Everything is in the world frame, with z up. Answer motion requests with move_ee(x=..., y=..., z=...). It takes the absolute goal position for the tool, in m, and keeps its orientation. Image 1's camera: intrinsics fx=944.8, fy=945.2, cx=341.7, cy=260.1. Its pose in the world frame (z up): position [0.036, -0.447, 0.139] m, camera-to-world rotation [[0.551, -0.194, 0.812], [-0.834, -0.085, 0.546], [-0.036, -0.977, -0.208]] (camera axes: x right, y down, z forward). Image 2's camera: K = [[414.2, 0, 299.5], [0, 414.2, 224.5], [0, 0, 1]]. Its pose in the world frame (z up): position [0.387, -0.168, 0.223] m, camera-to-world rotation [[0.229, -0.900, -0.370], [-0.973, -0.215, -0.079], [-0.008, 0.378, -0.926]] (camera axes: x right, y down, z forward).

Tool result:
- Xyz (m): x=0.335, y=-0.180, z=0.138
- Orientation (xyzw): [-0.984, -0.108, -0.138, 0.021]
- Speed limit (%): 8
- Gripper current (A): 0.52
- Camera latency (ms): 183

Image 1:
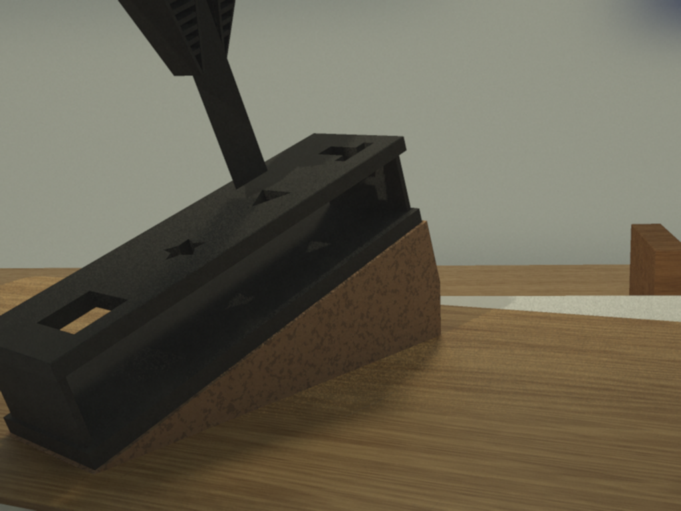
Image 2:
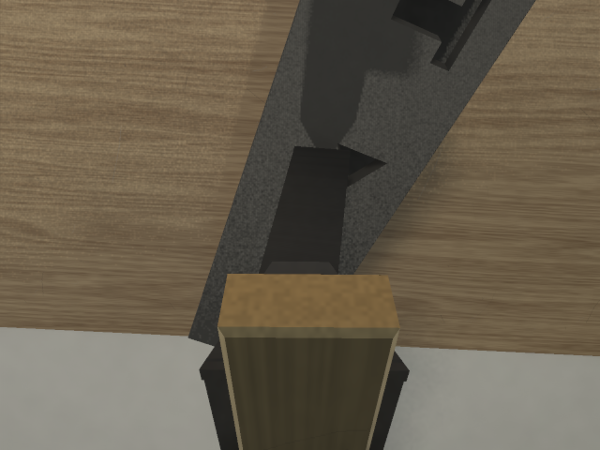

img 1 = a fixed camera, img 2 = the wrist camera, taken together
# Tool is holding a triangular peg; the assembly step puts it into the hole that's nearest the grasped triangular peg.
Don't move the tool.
move_ee(x=0.335, y=-0.180, z=0.138)
